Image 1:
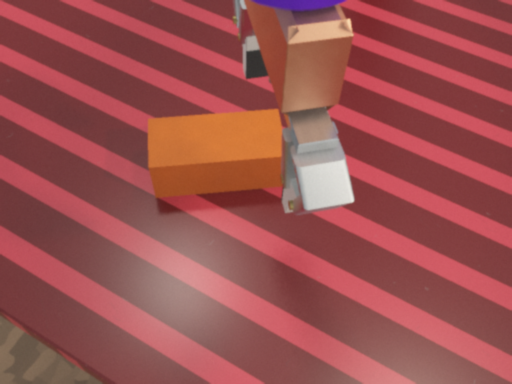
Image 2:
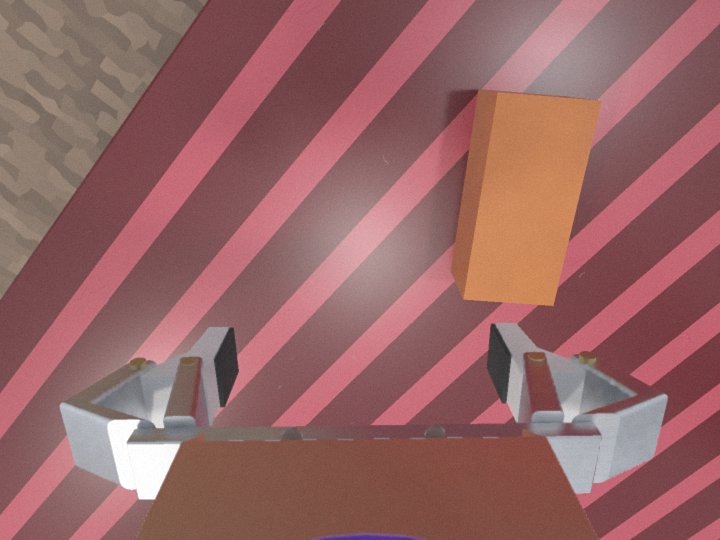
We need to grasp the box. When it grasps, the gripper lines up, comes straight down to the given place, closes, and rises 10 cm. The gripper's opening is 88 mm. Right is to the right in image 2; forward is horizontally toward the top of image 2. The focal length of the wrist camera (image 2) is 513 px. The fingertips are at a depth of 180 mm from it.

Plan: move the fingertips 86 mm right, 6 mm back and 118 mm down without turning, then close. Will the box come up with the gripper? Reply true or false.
true

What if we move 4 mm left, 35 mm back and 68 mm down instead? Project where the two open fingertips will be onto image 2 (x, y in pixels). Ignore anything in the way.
(264, 341) and (440, 338)

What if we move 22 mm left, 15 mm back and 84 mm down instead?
(232, 290) and (403, 288)

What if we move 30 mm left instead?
(149, 349) and (401, 346)

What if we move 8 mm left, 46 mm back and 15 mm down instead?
(234, 429) and (450, 426)

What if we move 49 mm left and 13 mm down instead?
(112, 332) and (348, 329)

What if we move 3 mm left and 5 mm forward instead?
(226, 337) and (480, 334)

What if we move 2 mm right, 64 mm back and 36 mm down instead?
(271, 431) and (462, 429)

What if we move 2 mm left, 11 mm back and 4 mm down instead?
(237, 369) and (477, 366)
